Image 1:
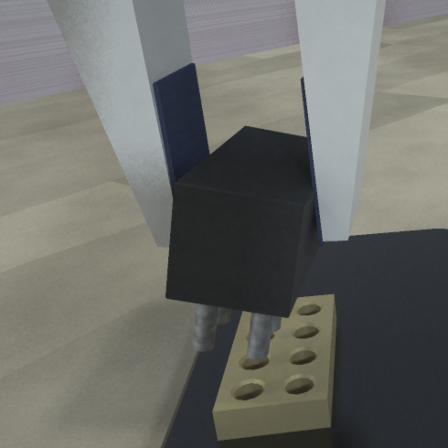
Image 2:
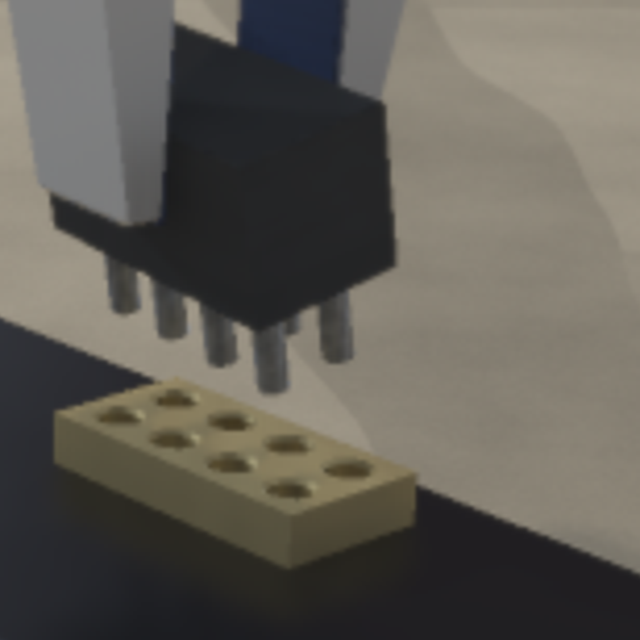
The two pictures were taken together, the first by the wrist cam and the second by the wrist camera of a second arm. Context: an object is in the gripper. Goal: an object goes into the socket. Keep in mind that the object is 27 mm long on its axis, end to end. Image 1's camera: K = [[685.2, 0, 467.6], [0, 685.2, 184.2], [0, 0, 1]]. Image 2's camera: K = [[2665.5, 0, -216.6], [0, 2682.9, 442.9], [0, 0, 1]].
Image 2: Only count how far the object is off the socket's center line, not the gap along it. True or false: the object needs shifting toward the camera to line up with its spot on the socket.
True

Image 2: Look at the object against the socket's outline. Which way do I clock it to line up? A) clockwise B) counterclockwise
B

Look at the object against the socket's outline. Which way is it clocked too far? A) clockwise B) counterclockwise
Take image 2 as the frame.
A

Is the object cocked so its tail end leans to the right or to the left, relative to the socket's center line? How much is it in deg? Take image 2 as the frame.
left, 8°

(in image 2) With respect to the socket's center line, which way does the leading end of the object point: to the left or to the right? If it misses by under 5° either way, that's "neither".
right

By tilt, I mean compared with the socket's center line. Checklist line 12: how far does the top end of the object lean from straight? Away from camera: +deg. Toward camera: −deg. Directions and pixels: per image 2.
-10°
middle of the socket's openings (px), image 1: [281, 344]
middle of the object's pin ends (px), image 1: [251, 311]
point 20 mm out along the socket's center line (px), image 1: [267, 242]
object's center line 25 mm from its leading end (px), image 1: [268, 169]
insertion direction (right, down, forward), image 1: [0.02, 0.94, 0.35]
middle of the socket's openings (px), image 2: [231, 441]
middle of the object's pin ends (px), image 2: [229, 330]
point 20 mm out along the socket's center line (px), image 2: [241, 249]
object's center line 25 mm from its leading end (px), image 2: [202, 103]
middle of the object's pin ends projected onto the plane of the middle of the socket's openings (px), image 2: [224, 422]
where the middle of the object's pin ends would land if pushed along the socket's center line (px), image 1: [259, 360]
